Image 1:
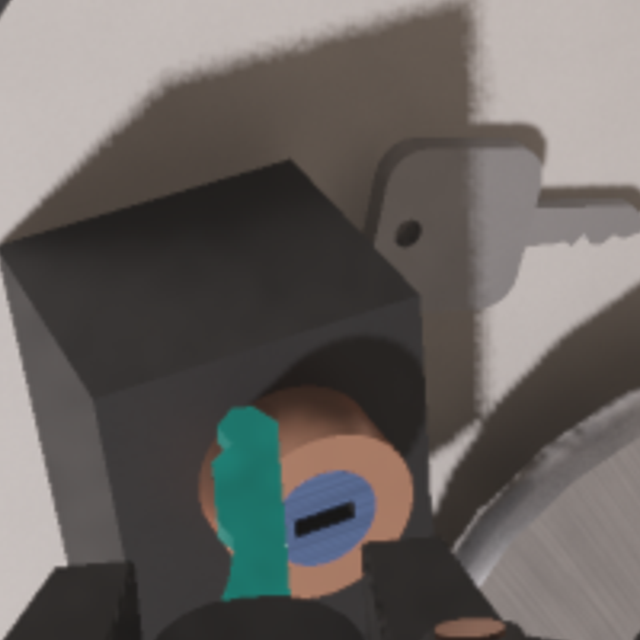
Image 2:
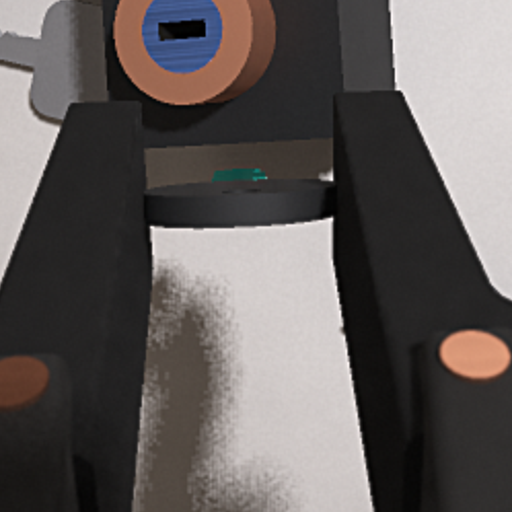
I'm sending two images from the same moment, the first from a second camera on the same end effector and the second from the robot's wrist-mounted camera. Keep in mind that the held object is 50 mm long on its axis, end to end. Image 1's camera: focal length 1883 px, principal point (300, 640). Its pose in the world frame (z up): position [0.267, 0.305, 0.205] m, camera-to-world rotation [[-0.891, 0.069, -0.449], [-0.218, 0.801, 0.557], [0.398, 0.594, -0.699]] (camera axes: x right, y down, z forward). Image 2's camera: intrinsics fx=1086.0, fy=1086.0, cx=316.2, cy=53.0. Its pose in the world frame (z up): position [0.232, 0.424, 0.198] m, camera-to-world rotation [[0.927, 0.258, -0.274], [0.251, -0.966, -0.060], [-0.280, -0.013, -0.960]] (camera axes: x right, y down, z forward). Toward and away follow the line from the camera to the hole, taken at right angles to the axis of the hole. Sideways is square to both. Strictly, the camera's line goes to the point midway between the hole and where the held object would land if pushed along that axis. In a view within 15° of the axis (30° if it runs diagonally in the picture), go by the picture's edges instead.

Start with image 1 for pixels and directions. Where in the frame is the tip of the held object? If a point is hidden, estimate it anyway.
(243, 415)

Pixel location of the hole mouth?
(324, 519)

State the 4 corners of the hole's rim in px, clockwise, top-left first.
(293, 520), (353, 499), (355, 517), (295, 538)

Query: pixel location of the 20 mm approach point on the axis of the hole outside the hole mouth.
(401, 622)

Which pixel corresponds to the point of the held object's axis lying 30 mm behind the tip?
(253, 610)

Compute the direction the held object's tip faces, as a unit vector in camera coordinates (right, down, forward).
[-0.05, -0.68, 0.73]

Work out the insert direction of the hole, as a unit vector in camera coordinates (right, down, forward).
[-0.40, -0.59, 0.70]

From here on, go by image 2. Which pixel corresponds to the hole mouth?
(181, 30)

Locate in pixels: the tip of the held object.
(240, 176)

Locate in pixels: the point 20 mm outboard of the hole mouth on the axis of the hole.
(121, 24)

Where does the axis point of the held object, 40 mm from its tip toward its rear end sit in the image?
(241, 201)

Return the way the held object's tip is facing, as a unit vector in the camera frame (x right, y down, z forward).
[-0.07, 0.05, 1.00]

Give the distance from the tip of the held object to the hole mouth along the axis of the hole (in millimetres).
6 mm

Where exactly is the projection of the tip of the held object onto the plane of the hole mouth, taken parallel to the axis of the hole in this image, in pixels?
(253, 172)

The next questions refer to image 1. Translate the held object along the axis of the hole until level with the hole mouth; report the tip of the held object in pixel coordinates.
(223, 388)

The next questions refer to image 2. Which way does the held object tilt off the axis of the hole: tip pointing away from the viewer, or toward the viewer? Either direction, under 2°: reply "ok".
Away

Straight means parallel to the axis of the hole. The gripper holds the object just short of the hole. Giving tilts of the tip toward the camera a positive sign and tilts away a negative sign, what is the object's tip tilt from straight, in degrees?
-21°

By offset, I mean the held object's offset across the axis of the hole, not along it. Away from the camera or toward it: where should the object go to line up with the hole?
Away from it

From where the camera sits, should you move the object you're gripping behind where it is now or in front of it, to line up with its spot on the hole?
Behind

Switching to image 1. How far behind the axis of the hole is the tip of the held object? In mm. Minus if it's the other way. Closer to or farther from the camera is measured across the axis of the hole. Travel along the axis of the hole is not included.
-24
